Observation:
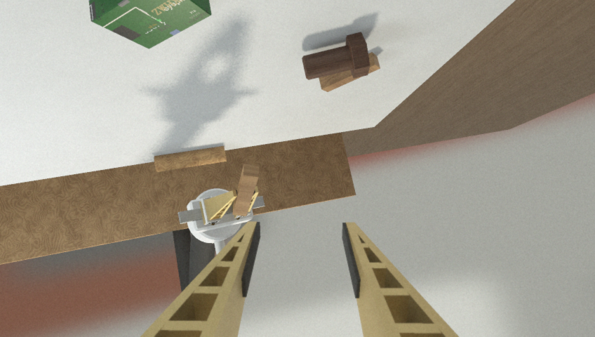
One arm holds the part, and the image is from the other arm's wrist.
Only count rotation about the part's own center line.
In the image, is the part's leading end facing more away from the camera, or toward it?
Toward

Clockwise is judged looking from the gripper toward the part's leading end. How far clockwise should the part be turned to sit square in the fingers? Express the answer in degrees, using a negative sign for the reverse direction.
+23

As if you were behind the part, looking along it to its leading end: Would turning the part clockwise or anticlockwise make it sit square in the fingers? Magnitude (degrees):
23° clockwise

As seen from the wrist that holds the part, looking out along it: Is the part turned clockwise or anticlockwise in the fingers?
Anticlockwise

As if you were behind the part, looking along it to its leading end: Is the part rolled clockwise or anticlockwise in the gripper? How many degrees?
23° anticlockwise
